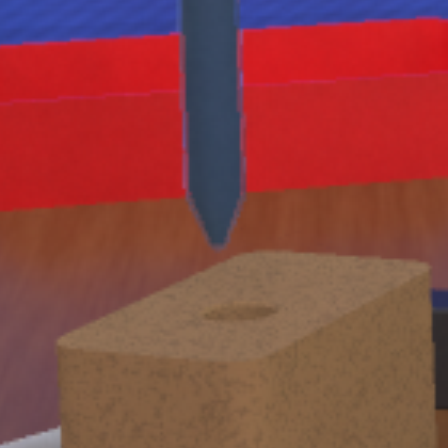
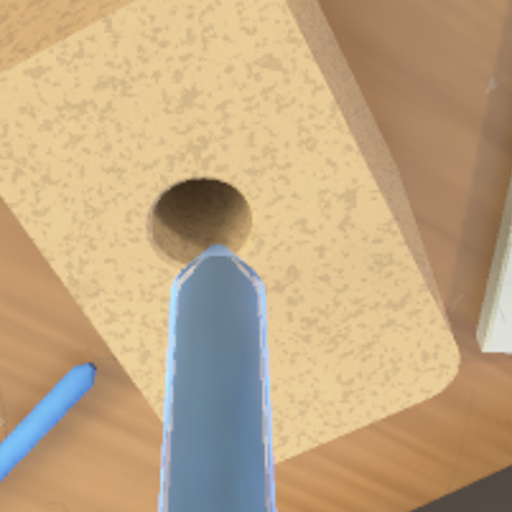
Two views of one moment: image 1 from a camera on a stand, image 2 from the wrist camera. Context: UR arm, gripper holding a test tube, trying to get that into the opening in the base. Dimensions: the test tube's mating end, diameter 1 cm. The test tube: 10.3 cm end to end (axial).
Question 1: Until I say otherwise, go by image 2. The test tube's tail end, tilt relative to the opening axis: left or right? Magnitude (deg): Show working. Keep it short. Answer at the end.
Leading end at (218, 254)
30 mm back along its center line: (217, 416)
If it were straight, that would be at (238, 424)
The difference has a component of 20.1 px left
At about 10.66 px/mm, that's 20.1 / 10.66 = 1.9 mm
Its tail end leans asin(1.9 / 30) = 4° that way, so its leading end points right
So: left, 4°

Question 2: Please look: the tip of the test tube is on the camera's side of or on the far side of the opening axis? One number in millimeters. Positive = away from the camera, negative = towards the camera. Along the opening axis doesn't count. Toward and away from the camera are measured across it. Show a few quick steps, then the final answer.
Image 2: leading end at (218, 254), opening at (201, 225)
Image 1: leading end at (218, 248), opening at (239, 310)
Let g be the gap along the axis, d the offset away from image 2's camera, and s the offset to the right in image 2
s ≈ 1.5 mm
In image 2 it looks 3.2 mm out along the axis: 0.52 g + 0.86 d - 0.01 s = 3.2
In image 1 it looks 10.4 mm out along the axis: 0.97 g + 0.15 d + 0.2 s = 10.4
Solving: g = 10.8 mm, d = -2.8 mm
So: -2.8

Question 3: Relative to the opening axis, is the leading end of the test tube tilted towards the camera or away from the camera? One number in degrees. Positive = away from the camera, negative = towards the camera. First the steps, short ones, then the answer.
If it were straight, the test tube would be seen about 32° from end-on
It's seen about 30° from end-on
Its tail end leans 32 - 30 = 2° towards the camera, so its leading end points away from the camera
So: +2
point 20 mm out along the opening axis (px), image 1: (234, 191)
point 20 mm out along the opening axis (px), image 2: (212, 323)
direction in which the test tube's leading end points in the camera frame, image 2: [0.01, -0.64, 0.77]
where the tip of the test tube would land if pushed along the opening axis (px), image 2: (211, 204)
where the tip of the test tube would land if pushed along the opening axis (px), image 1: (221, 312)
